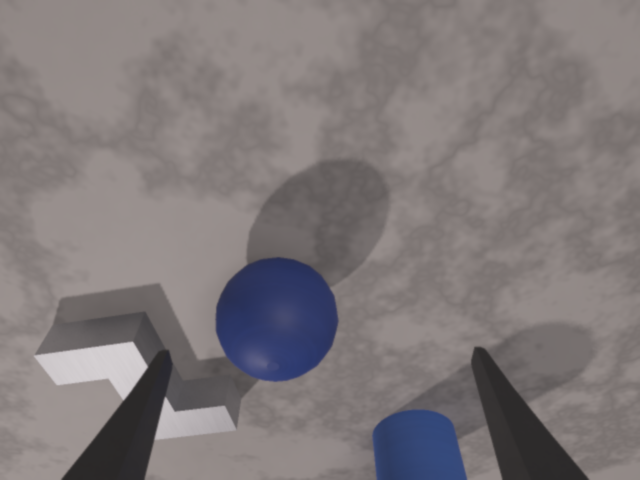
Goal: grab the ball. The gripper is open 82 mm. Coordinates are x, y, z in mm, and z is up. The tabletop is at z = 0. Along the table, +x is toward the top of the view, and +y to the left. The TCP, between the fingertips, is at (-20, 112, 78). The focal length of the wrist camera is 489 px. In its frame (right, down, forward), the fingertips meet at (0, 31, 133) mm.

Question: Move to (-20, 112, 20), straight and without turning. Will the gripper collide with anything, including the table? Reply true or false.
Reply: false
